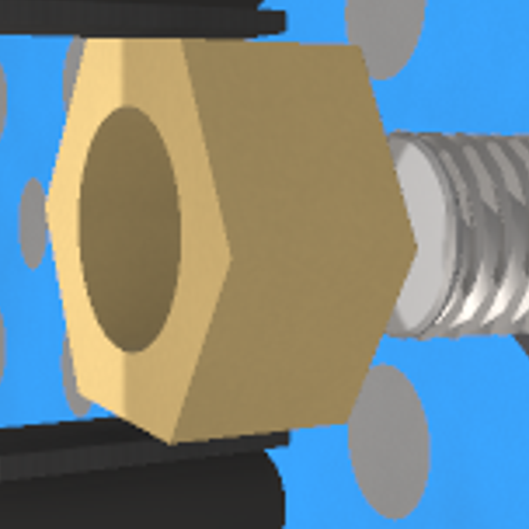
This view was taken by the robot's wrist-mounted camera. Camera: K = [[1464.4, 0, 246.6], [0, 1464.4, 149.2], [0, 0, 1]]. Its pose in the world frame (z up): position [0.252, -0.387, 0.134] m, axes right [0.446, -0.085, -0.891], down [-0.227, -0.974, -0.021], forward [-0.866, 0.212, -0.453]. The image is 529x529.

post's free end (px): [391, 235]
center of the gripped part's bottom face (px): [298, 223]
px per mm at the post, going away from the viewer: 5.8
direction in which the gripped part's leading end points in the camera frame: [0.87, 0.00, 0.49]
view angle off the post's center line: 57°
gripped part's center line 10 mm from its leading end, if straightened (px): [197, 223]
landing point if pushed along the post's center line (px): [393, 223]

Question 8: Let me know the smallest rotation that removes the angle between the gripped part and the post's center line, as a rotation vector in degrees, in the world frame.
[-2, -2, 0]

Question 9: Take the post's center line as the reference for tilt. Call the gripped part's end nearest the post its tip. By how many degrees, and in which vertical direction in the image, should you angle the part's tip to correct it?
2° down

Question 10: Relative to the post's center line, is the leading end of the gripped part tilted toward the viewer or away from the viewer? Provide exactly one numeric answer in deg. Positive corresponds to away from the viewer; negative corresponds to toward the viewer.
2

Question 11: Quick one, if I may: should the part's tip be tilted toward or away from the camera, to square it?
Toward

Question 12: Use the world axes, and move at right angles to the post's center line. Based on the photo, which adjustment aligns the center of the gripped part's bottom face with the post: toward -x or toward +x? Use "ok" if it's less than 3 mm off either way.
ok

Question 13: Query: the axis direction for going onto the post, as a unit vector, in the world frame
[0.00, 0.00, -1.00]

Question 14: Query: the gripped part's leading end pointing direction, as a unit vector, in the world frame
[-0.03, 0.03, -1.00]

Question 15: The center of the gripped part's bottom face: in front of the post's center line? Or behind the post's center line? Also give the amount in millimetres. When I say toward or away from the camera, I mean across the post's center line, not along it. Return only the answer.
0 mm
